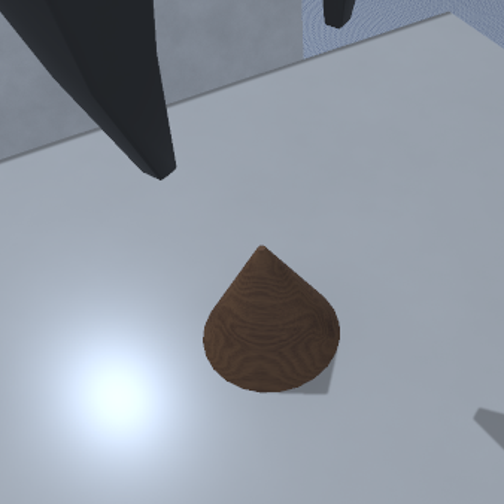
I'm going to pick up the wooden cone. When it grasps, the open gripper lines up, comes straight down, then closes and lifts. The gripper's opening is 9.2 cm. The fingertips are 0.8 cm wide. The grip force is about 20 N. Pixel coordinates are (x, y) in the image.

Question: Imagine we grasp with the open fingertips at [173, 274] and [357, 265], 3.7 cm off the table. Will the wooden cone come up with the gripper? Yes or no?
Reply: No
